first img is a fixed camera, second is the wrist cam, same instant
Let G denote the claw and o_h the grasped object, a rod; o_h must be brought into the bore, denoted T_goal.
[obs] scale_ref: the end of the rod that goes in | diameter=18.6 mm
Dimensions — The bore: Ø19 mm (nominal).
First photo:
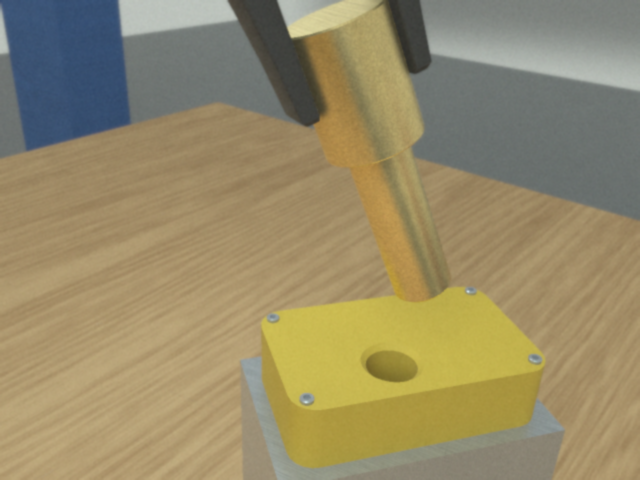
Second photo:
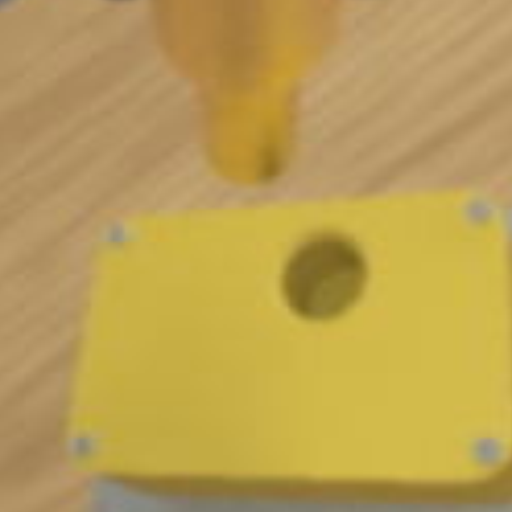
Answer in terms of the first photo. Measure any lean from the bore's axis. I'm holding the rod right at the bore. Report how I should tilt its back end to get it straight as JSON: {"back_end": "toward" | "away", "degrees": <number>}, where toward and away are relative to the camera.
{"back_end": "away", "degrees": 6.6}

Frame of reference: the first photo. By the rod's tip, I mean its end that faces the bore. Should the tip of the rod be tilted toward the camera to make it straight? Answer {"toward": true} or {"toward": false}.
{"toward": true}

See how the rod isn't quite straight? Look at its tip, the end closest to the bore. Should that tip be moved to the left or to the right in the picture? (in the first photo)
Left

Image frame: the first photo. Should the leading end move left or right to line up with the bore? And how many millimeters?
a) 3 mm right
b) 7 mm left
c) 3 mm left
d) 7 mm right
b

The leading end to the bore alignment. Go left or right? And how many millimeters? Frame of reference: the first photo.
7 mm left

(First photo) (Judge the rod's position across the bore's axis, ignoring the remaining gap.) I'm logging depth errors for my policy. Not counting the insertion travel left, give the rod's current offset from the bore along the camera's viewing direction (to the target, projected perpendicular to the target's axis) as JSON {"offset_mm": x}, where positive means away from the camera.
{"offset_mm": -11}

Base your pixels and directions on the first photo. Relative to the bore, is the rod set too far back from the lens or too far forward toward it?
Too far forward toward the lens, 11 mm.
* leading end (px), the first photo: [423, 286]
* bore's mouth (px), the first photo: [392, 361]
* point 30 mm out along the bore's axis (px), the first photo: [399, 291]
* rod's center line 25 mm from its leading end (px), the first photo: [401, 221]
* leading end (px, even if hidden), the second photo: [249, 143]
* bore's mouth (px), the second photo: [318, 275]
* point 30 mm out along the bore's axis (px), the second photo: [269, 222]
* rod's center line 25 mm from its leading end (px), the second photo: [248, 88]
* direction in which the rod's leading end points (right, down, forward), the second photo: [0.01, 0.49, 0.87]
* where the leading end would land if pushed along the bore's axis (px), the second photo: [314, 221]
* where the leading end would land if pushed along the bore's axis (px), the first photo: [411, 383]
